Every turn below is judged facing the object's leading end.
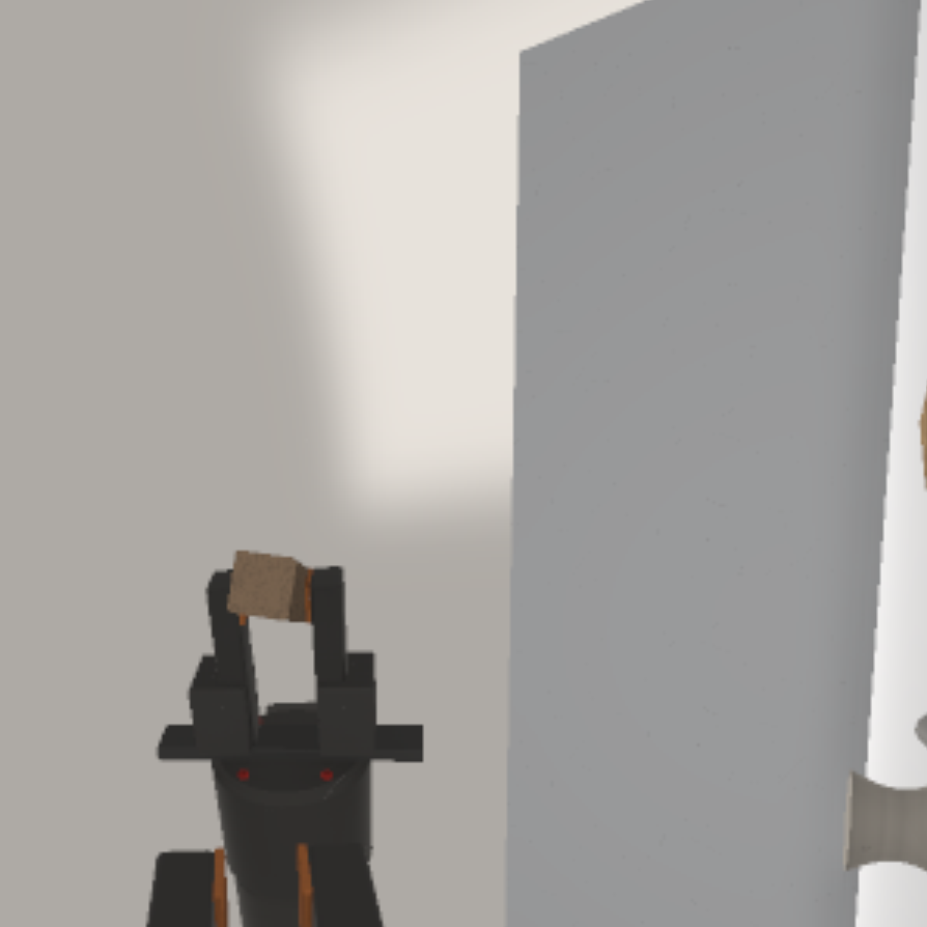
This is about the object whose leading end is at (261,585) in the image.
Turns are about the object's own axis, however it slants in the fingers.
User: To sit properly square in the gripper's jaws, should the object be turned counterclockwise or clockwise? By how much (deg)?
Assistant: Counterclockwise, 9.9 degrees

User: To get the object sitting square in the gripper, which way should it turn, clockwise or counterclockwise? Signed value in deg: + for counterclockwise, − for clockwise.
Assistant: 9.9

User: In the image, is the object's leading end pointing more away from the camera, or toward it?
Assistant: Toward
